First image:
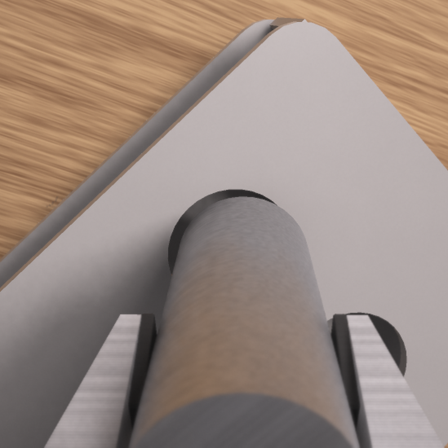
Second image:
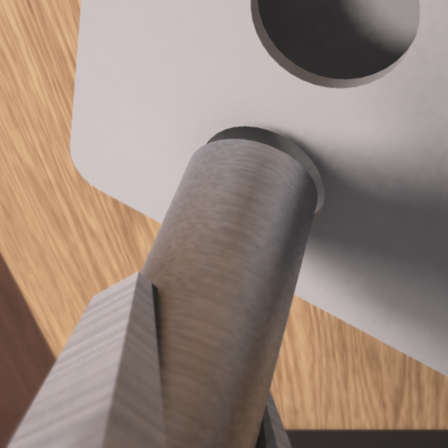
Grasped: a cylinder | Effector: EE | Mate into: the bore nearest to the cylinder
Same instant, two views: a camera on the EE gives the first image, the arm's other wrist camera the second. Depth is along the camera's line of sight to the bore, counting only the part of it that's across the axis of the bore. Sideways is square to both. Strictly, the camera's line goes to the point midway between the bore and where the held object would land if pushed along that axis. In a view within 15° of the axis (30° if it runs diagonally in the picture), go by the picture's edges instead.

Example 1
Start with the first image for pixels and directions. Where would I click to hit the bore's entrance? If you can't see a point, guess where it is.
(232, 251)
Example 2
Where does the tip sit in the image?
(243, 259)
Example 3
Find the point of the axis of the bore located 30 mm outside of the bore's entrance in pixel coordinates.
(261, 304)
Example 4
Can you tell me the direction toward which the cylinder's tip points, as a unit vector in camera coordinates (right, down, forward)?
[0.02, -0.22, 0.97]
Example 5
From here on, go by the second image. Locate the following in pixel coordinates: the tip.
(250, 186)
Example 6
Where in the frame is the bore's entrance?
(259, 181)
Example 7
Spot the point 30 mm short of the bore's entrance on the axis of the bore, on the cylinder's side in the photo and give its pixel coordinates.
(205, 270)
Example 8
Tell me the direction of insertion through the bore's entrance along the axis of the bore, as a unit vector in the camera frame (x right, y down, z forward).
[0.46, -0.59, 0.66]
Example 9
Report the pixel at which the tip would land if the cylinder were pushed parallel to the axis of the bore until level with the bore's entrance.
(257, 175)
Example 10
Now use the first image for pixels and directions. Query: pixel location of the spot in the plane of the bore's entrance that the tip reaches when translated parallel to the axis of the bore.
(239, 252)
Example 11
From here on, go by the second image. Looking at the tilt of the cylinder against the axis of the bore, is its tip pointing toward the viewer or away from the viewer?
Toward
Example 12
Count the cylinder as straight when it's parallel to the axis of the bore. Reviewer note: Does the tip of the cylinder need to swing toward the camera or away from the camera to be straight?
The tip needs to swing 6° away from the camera.
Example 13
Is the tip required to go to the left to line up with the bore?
No
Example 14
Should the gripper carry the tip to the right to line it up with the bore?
Yes
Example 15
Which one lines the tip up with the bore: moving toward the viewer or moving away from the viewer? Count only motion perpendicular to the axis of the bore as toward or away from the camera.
Away
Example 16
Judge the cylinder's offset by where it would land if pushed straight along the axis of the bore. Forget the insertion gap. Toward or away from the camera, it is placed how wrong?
Too much toward the camera
